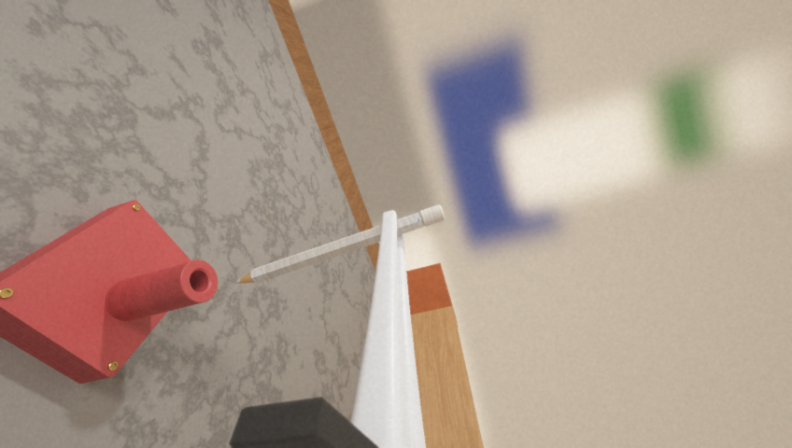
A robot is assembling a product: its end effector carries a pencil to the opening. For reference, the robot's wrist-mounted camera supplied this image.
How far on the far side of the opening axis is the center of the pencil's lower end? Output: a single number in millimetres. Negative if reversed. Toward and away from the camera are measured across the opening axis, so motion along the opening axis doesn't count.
-1.9

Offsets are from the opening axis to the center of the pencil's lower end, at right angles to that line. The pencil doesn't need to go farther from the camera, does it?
Yes, it does.

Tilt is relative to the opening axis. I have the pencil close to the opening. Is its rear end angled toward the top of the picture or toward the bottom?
Top

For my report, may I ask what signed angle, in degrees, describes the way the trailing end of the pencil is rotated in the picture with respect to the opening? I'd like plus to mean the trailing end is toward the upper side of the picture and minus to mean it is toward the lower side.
+4°

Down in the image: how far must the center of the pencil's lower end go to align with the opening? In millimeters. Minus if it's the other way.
-7.0

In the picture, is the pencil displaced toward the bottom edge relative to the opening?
Yes

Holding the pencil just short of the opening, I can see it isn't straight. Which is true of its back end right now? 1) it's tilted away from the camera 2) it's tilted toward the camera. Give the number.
1

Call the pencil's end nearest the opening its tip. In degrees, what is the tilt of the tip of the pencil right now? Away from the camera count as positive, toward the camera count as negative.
-5°
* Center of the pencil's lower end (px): (236, 282)
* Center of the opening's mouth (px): (201, 280)
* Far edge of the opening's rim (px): (209, 278)
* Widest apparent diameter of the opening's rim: 22 px
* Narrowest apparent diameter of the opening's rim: 19 px
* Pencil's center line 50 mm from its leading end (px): (308, 258)
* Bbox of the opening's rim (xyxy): [191, 269, 210, 291]
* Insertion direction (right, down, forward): [-0.95, 0.26, 0.15]
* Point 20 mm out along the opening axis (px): (227, 273)
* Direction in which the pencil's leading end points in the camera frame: [-0.94, 0.32, 0.06]
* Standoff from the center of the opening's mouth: 26.9 mm
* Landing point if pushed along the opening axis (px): (201, 291)
